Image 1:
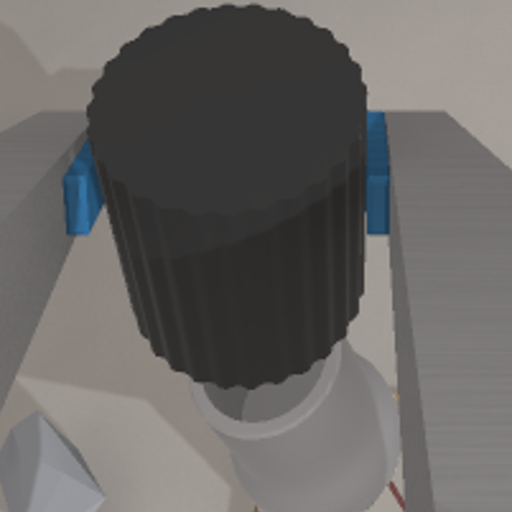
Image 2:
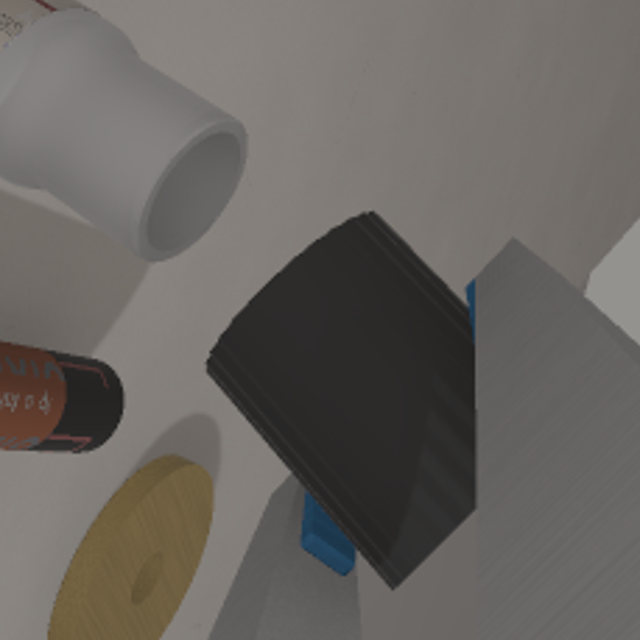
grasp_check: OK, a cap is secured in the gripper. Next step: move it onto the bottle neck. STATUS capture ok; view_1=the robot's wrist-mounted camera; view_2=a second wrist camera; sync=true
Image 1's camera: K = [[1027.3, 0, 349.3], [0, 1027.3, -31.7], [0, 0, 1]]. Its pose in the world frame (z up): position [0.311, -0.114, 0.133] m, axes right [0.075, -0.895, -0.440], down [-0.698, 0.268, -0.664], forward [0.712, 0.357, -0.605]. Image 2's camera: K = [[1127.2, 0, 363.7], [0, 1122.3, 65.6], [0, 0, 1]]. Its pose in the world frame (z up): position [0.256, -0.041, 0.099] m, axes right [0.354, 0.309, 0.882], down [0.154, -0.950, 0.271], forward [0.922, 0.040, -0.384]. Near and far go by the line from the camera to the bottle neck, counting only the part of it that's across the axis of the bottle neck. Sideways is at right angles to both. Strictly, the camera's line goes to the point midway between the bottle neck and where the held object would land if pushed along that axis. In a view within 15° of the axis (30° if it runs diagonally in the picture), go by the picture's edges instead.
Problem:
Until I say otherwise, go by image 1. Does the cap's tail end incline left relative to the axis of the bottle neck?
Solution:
no

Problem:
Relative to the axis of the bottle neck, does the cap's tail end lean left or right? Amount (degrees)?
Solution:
right, 13°

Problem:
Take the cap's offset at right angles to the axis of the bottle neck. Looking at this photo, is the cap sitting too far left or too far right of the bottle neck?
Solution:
It's sitting too far right.
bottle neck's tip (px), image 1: (263, 355)
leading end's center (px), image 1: (248, 277)
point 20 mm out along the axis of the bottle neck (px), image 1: (199, 261)
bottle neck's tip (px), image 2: (195, 191)
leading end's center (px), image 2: (294, 292)
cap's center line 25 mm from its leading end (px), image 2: (470, 486)
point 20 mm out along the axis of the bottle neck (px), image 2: (347, 293)
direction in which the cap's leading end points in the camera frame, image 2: [-0.68, -0.67, 0.31]
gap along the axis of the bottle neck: 15 mm
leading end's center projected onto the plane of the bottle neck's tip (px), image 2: (185, 218)
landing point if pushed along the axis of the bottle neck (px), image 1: (291, 346)

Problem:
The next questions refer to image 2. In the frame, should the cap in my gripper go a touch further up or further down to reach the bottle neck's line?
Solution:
up
